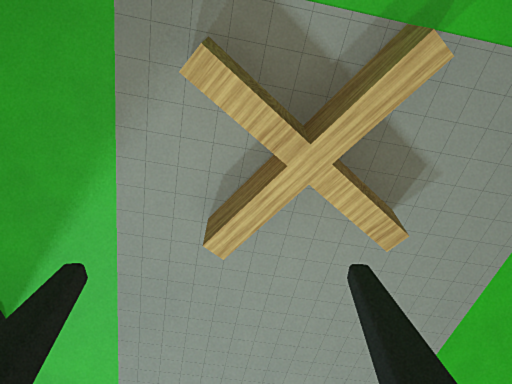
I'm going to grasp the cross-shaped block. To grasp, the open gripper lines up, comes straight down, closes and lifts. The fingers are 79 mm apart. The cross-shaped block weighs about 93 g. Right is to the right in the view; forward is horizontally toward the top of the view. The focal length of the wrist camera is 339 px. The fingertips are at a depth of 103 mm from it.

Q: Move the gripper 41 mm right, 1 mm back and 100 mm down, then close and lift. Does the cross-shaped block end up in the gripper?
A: Yes.
